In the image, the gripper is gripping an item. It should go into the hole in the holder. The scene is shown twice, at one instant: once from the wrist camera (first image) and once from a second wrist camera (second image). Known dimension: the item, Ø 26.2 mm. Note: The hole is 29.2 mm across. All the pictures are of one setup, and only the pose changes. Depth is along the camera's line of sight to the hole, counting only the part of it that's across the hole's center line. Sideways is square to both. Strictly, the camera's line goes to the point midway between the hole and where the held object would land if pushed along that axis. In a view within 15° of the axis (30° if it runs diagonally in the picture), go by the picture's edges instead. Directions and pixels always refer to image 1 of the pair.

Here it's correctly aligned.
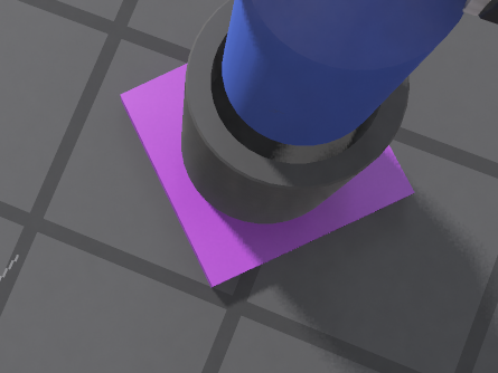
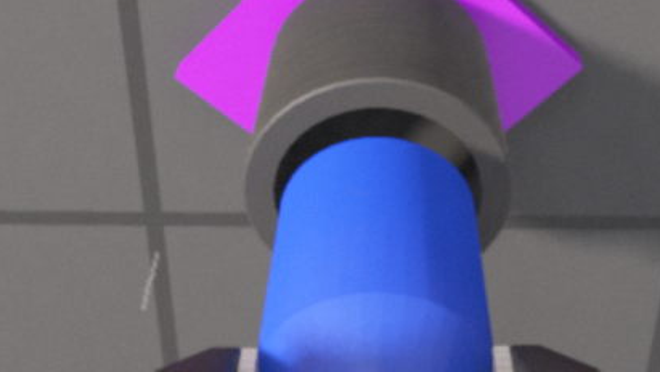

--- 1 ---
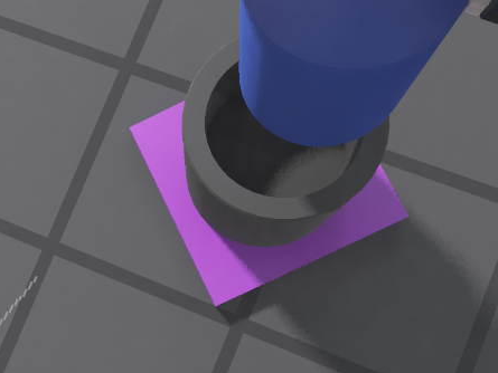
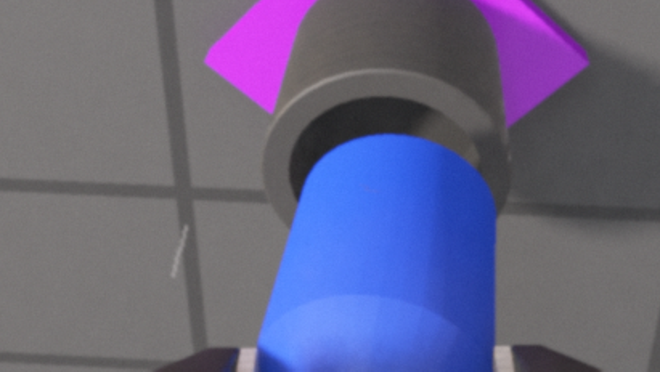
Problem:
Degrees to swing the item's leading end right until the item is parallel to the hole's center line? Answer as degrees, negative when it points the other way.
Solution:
-3.5
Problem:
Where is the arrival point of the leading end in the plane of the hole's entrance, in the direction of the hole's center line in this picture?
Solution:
(305, 101)
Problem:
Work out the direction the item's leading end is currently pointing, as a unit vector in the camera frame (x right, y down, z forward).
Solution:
[0.17, 0.12, 0.98]
